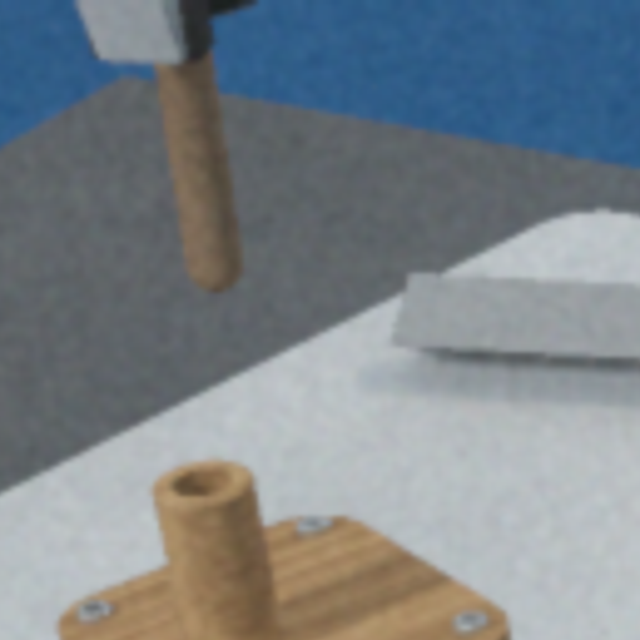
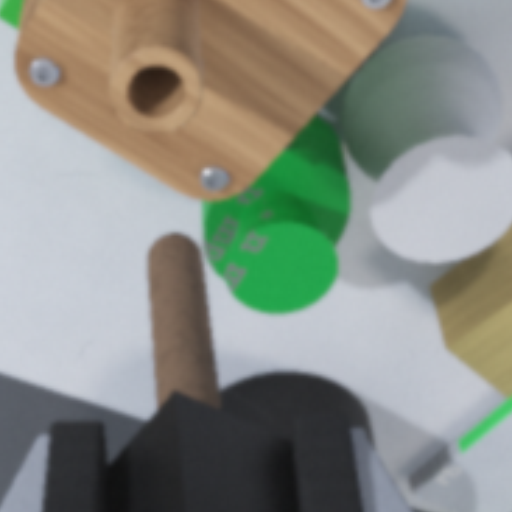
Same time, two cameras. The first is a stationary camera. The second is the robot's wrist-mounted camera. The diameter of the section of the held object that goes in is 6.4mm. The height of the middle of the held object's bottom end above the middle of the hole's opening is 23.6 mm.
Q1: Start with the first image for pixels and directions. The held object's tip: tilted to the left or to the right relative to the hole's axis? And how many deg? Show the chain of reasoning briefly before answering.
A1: Tip at [219, 289]
20 mm back along its center line: [192, 120]
If it were straight, that would be at [186, 123]
The difference has a component of 6.5 px to the right
At about 9.22 px/mm, that's 6.5 / 9.22 = 0.7 mm
Its tail end leans asin(0.7 / 20) = 2° that way, so its tip points to the left
So: 2° left
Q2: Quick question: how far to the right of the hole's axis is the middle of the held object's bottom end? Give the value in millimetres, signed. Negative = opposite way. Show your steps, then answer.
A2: Tip at [219, 289], hole at [202, 481]
Gap along the axis ≈ 23.6 mm
Pushed straight in, it lands at [255, 476]
Its miss has a component of 53.2 px to the right
Scale that way ≈ 8.83 px/mm
Offset = 53.2 / 8.83 = 6.0 mm
So: 6.0
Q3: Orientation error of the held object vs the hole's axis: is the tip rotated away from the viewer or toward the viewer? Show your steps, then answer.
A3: If it were straight, the held object would be seen about 66° from end-on
It's seen about 68° from end-on
Its tail end leans 68 - 66 = 2° away from the viewer, so its tip points toward the viewer
So: toward
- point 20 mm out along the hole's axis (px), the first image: [170, 323]
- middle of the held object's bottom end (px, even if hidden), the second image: [173, 244]
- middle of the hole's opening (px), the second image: [156, 92]
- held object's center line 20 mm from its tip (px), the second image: [184, 362]
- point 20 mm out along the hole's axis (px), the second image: [155, 182]
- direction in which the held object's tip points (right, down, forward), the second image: [-0.02, -0.72, 0.69]
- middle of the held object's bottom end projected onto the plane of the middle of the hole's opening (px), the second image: [171, 134]
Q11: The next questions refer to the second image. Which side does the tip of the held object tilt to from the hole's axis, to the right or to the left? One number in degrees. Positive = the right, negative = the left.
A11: -3
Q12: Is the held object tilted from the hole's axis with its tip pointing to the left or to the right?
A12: left
